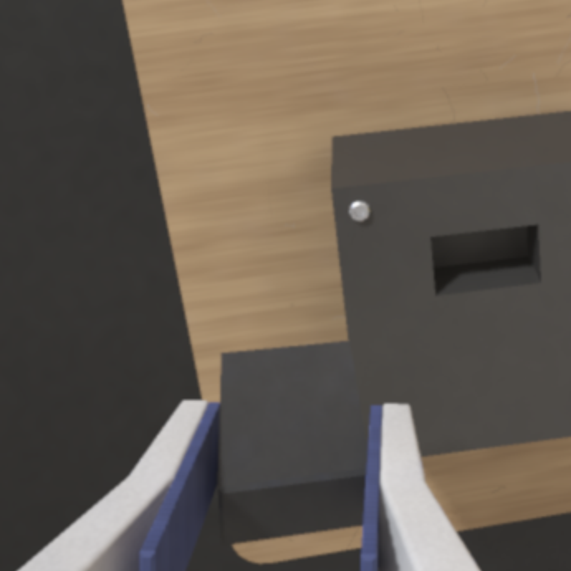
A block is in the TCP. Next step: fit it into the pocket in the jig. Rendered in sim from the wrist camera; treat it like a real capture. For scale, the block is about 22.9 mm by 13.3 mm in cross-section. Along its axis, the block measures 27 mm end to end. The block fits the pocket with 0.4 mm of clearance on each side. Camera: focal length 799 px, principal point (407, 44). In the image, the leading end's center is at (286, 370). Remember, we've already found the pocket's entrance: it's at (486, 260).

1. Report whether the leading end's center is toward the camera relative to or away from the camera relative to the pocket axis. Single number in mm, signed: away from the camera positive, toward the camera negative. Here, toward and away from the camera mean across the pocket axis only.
1.6

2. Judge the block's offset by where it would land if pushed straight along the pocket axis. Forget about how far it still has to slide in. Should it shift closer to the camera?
Yes

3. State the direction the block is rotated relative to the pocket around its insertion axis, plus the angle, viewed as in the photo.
clockwise, 7°

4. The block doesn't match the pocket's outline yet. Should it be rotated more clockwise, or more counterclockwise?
It should be rotated more counterclockwise.

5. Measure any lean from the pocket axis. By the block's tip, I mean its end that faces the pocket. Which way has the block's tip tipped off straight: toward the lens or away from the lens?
Toward the lens, by 14°.

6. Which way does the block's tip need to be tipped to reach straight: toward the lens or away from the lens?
Away from the lens, by 14°.

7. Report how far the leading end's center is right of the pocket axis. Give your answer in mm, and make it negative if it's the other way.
-42.6

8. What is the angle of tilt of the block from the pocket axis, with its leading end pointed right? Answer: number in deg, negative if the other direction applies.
-5

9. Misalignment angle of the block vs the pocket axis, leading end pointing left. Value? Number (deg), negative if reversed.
5

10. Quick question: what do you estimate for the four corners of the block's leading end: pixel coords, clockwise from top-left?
(225, 352), (345, 340), (343, 388), (227, 400)

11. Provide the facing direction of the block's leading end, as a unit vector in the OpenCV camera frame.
[-0.19, -0.42, 0.89]

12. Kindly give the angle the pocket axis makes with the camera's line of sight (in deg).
29°

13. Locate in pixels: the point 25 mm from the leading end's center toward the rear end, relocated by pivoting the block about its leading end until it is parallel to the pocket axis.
(276, 470)

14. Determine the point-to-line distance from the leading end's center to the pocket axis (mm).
42.6 mm
